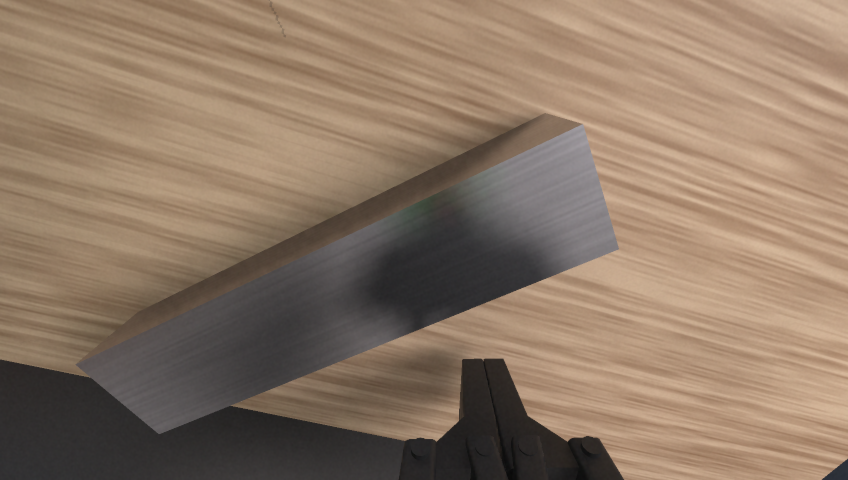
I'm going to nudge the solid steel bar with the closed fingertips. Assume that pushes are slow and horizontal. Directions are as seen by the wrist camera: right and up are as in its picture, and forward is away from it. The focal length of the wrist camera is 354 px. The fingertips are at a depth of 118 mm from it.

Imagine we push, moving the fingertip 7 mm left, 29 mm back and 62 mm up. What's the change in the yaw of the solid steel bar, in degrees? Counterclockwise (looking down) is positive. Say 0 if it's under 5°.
27
